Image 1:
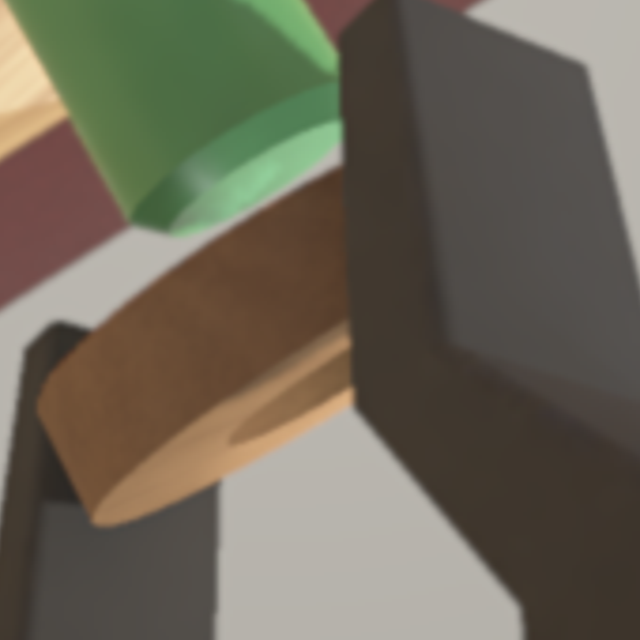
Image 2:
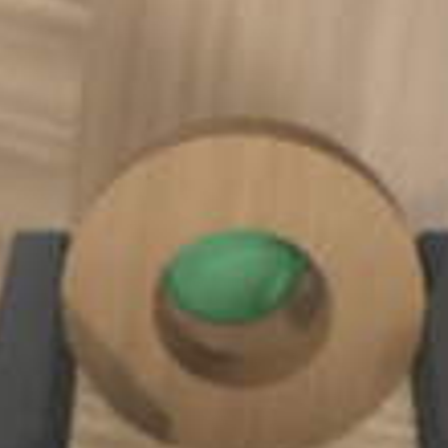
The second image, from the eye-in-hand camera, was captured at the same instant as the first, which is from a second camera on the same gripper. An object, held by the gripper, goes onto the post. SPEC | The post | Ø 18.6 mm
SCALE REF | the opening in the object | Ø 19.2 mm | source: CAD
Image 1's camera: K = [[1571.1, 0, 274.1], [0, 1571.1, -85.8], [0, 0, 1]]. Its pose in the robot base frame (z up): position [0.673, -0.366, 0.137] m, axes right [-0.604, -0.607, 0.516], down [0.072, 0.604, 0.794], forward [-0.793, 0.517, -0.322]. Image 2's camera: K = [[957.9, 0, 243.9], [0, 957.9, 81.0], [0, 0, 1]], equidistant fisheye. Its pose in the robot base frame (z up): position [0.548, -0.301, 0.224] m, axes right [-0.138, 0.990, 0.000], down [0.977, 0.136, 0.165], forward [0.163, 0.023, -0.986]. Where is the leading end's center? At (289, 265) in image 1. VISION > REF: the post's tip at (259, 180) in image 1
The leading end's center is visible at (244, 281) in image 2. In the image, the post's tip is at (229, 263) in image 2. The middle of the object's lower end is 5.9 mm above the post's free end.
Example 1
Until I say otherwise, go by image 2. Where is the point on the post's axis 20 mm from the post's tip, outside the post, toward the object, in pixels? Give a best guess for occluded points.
(226, 332)

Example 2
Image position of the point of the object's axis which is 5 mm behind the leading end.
(242, 299)

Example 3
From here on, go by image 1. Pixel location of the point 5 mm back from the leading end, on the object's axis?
(326, 328)

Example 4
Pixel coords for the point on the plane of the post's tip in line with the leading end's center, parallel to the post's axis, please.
(246, 192)

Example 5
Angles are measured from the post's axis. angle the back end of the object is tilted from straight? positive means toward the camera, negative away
+3.2°

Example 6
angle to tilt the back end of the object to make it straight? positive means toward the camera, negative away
-3.2°

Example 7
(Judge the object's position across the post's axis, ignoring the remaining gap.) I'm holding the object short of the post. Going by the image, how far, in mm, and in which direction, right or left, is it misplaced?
1 mm, left

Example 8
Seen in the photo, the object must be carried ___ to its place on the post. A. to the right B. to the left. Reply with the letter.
A

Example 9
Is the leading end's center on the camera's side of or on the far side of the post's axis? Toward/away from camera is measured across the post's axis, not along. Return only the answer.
Far side

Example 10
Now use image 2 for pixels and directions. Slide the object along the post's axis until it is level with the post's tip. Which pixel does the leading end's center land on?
(244, 263)

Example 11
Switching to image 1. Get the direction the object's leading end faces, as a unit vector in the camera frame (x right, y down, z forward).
[-0.50, -0.78, 0.37]

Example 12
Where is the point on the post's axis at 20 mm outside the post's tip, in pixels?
(416, 438)

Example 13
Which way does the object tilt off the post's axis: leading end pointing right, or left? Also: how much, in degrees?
Right, 0.5°

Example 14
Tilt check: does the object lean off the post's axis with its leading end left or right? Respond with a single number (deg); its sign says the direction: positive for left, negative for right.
-0.5
